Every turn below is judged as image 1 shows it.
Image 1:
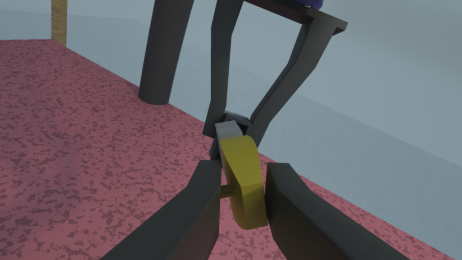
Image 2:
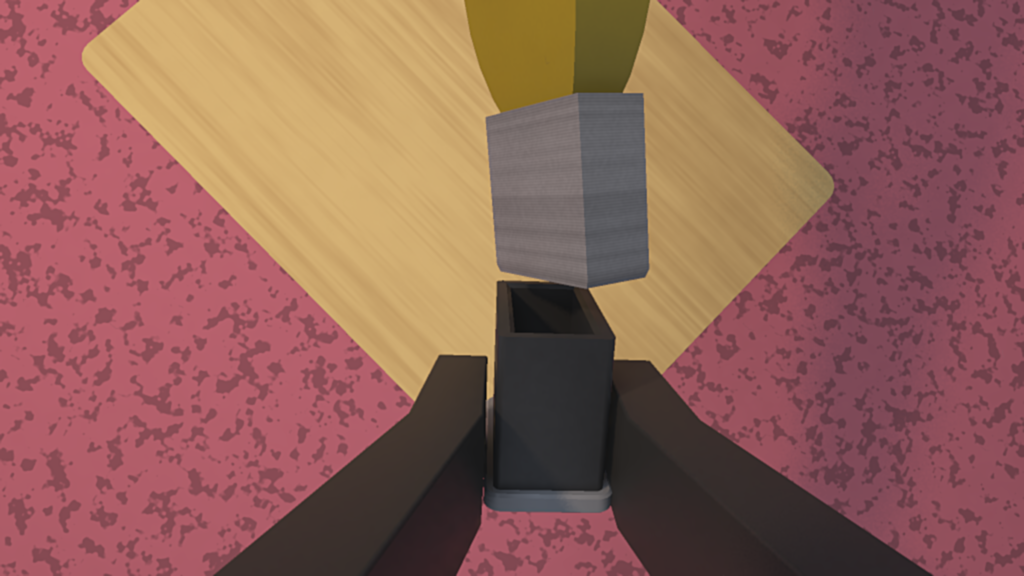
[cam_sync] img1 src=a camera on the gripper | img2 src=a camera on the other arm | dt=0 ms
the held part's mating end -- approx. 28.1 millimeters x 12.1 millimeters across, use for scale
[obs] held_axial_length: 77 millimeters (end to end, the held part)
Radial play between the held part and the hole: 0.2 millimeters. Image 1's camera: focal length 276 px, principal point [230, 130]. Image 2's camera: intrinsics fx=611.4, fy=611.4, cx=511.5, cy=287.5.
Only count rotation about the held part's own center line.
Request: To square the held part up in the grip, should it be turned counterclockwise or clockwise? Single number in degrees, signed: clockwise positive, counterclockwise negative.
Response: 11
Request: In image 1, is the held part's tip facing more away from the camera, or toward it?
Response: Away
